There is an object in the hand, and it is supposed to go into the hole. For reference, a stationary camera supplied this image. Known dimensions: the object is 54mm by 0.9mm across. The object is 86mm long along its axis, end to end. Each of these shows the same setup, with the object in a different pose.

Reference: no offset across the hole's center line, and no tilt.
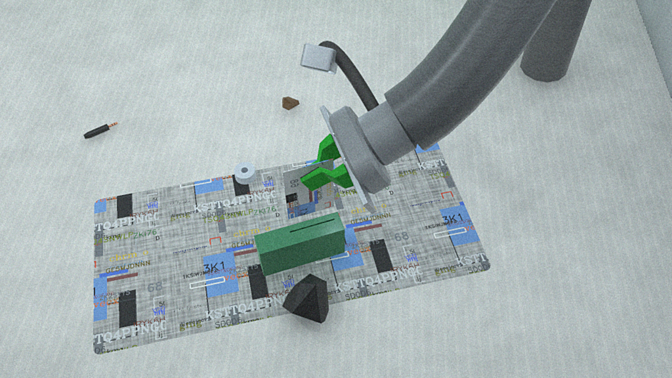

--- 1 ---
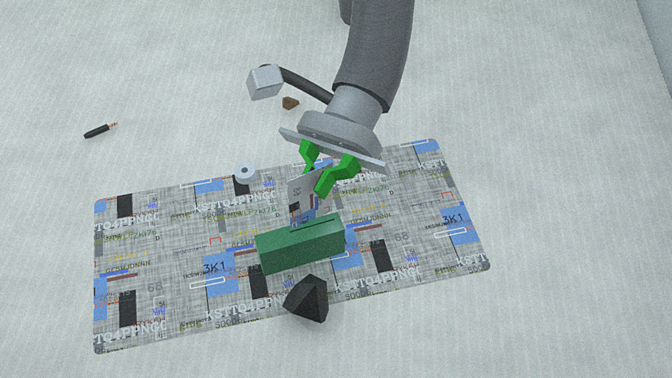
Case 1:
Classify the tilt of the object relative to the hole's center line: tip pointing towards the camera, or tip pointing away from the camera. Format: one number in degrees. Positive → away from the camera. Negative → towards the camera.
-1.9
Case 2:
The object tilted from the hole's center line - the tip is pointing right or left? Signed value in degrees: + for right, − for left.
-0.8
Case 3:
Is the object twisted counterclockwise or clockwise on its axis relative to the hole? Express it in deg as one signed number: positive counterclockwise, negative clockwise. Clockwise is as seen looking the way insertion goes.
+10.9

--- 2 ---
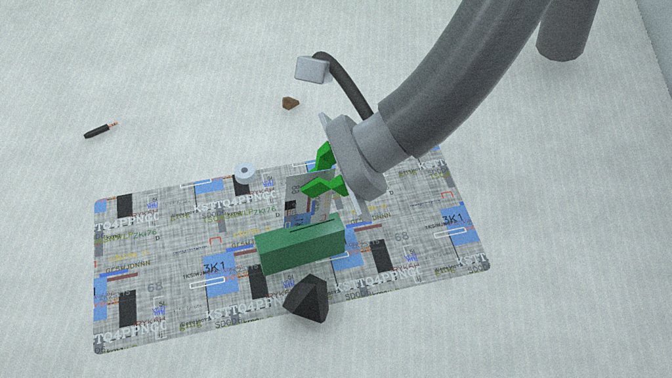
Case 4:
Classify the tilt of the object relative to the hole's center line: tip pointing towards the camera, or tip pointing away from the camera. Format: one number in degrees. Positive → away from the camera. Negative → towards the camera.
-6.3
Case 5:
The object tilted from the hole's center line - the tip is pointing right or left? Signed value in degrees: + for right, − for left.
-6.3
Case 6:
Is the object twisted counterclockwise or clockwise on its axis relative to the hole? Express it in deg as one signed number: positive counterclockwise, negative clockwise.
-1.5

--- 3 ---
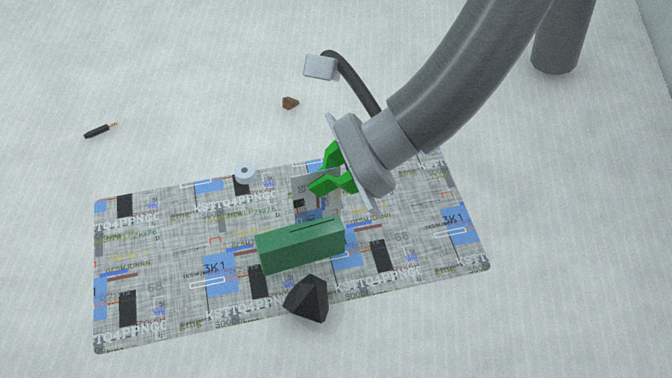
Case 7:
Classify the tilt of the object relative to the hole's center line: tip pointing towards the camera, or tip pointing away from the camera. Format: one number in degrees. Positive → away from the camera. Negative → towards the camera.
-1.3
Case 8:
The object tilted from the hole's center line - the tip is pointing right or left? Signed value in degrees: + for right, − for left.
+0.3
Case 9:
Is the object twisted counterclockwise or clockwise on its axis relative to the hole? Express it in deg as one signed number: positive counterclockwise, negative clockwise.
-3.2

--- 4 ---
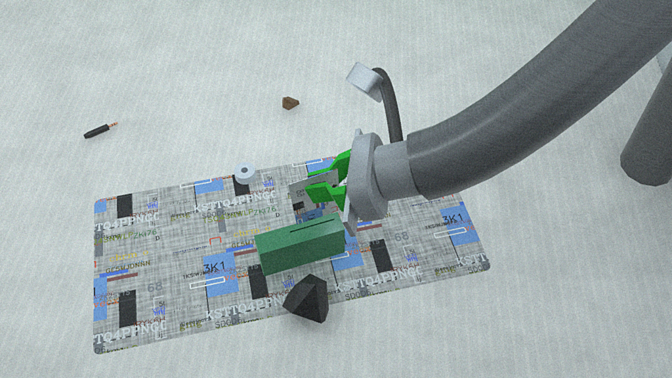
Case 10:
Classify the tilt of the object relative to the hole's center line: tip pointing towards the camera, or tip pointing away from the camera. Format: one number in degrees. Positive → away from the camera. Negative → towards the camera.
+4.1
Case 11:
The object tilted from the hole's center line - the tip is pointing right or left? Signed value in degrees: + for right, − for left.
+2.8
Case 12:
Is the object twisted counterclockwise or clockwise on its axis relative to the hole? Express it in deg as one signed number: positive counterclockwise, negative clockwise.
+0.4

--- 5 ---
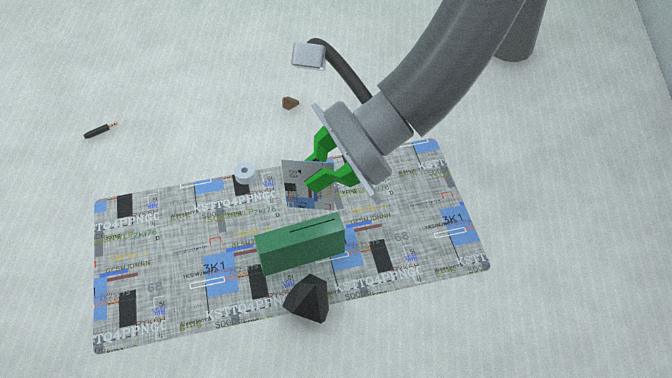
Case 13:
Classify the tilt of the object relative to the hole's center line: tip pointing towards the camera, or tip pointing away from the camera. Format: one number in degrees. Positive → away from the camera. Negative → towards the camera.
0.0
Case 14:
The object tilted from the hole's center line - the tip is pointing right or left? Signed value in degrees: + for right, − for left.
0.0
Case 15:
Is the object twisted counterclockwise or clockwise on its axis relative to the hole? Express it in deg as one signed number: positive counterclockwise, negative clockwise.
-24.1

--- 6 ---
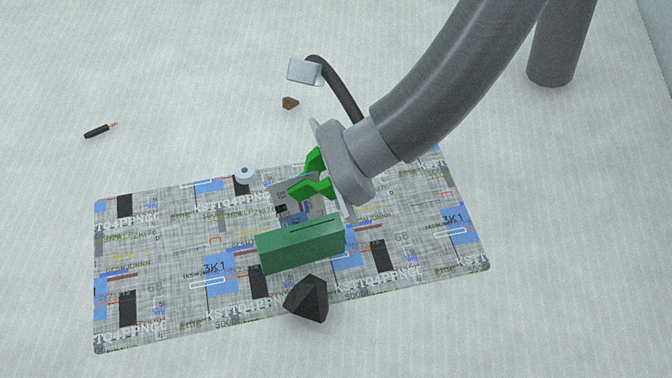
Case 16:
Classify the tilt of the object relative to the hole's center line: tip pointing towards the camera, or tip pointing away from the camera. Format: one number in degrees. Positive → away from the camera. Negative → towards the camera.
+1.1
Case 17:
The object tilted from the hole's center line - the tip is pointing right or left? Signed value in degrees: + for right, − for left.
+5.4
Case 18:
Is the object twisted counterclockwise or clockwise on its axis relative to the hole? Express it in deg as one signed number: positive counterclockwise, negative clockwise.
-2.4
